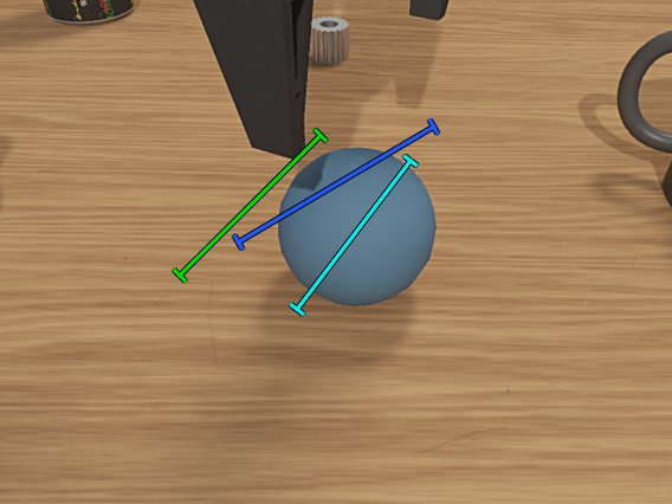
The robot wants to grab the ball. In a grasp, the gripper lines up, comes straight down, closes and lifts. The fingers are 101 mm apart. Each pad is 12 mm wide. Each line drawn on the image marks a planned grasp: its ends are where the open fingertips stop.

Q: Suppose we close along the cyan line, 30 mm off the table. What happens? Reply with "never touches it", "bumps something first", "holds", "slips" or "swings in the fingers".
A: holds
